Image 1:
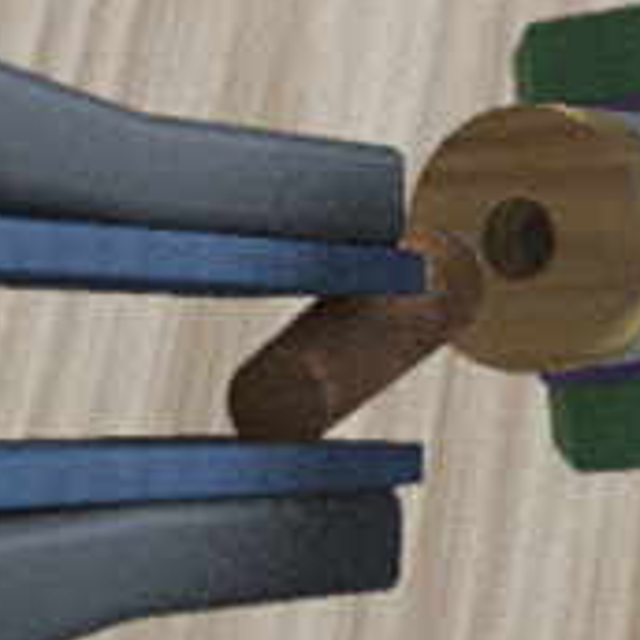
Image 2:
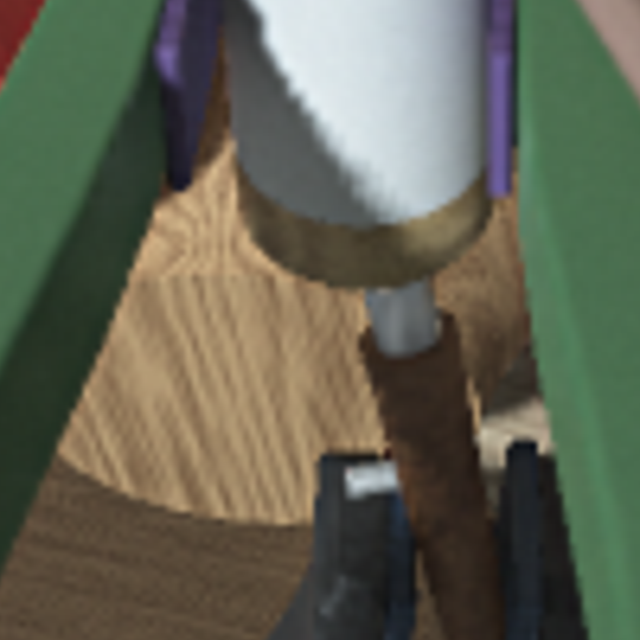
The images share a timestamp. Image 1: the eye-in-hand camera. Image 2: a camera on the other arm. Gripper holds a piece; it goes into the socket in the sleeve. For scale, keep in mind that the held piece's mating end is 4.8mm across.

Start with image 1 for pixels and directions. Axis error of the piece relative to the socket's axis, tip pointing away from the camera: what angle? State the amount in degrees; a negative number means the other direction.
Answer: 18
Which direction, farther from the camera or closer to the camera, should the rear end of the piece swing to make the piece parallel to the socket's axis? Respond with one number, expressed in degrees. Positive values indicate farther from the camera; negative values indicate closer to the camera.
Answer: 18
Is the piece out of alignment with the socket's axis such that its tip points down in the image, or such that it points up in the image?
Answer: Up
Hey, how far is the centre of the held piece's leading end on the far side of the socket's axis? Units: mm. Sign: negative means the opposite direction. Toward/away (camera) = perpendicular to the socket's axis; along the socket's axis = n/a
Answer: 0
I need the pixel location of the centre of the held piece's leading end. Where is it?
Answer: (445, 267)
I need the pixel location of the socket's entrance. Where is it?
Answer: (518, 239)
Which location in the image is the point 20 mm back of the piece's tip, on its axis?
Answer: (356, 339)
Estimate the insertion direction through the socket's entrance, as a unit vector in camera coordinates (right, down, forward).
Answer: [0.60, -0.04, 0.80]
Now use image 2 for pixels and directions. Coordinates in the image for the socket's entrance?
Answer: (367, 188)
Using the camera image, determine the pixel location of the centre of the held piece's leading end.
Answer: (393, 271)
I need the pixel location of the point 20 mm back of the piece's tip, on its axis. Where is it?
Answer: (446, 503)
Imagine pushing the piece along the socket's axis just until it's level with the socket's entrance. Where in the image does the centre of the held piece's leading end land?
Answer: (391, 187)
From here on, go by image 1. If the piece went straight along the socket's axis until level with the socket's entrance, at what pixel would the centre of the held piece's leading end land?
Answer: (518, 264)
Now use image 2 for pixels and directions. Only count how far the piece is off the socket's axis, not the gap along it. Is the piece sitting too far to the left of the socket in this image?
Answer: No
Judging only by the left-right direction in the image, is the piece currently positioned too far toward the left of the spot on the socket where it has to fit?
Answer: No
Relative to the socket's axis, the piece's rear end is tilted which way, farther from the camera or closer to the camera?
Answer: Closer
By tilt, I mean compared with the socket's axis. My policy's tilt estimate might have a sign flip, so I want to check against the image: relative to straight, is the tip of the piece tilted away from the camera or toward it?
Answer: The tip is tilted away from the camera.
